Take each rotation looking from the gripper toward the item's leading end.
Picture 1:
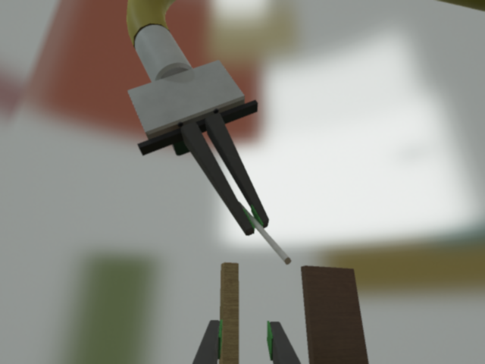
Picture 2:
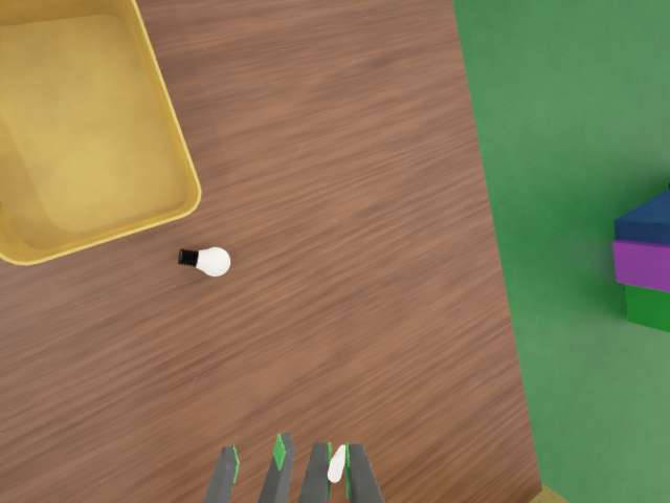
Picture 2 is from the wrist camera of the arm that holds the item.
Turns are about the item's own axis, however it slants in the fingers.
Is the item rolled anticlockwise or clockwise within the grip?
clockwise

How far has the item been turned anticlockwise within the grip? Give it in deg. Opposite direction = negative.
-14

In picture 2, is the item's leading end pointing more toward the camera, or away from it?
away
